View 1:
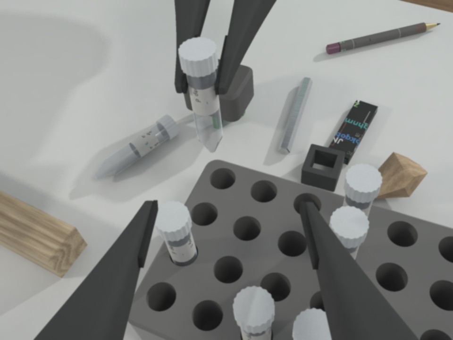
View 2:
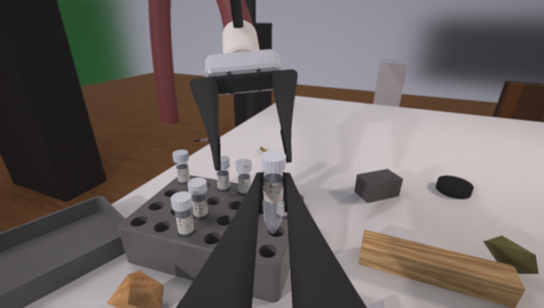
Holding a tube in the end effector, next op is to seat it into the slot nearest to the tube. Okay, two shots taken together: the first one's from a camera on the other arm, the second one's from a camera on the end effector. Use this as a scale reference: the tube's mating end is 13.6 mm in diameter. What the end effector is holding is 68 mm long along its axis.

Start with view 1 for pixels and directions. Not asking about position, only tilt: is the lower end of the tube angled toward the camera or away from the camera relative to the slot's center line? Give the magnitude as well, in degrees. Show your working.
Lower end at x=212, y=150
50 mm back along its center line: x=202, y=80
If it were straight, that would be at x=201, y=84
The difference has a component of 3.0 px away from the camera
At about 1.47 px/mm, that's 3.0 / 1.47 = 2.0 mm
Its rear end leans asin(2.0 / 50) = 2° that way, so its lower end points toward the camera
Answer: Toward, 2°

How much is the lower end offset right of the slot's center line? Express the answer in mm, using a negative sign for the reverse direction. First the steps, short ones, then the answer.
Lower end at x=212, y=150, slot at x=222, y=178
Gap along the axis ≈ 22.5 mm
Pushed straight in, it lands at x=216, y=174
Its miss has a component of 5.3 px left
Scale that way ≈ 1.7 px/mm
Offset = 5.3 / 1.7 = 3.1 mm
Answer: -3.1

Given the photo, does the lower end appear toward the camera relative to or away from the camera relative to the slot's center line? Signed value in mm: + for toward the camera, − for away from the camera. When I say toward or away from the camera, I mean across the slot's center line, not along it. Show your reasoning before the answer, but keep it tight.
View 1: lower end at x=212, y=150, slot at x=222, y=178
View 2: lower end at x=272, y=232, slot at x=267, y=250
Let g be the gap along the axis, d the offset away from view 1's camera, and s the offset to the right in view 1
s ≈ -3.1 mm
In view 1 it looks 16.2 mm out along the axis: 0.58 g + 0.81 d + 0.01 s = 16.2
In view 2 it looks 14.1 mm out along the axis: 0.72 g - 0.68 d - 0.17 s = 14.1
Solving: g = 22.5 mm, d = 3.9 mm
Answer: -3.9
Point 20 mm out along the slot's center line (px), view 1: x=219, y=157
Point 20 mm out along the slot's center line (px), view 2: x=267, y=232
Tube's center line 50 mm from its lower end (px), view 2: x=273, y=178
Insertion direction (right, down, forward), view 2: [-0.01, 0.91, 0.42]
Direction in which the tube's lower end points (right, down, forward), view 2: [-0.01, 0.89, 0.46]
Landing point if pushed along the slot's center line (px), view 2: x=272, y=253
